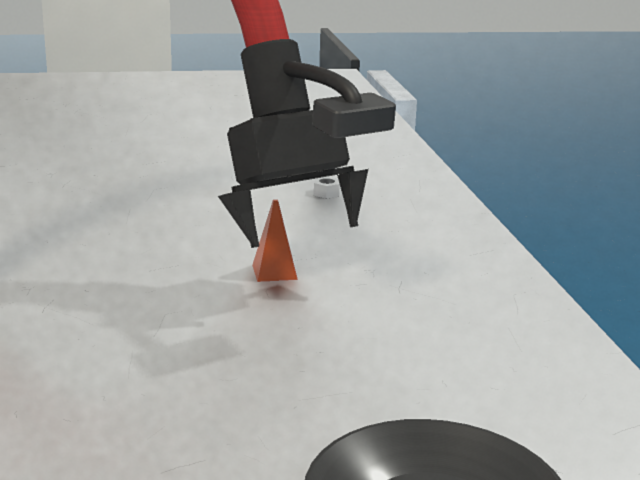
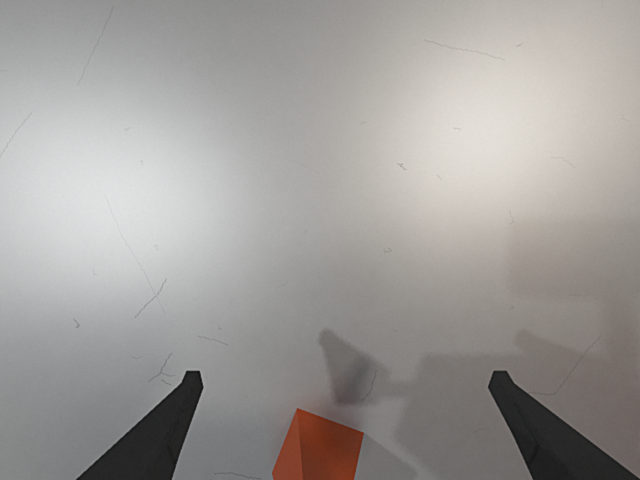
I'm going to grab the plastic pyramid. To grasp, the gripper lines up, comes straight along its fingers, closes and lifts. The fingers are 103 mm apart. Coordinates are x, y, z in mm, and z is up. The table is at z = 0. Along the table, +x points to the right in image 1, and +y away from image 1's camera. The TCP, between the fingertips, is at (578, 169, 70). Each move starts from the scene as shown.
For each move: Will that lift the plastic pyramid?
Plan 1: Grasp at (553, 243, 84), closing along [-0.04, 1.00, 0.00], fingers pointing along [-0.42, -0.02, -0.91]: No.
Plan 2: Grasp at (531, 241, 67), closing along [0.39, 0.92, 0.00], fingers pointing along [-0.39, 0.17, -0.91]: No.
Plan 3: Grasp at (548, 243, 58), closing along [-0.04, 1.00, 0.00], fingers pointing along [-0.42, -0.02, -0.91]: Yes.
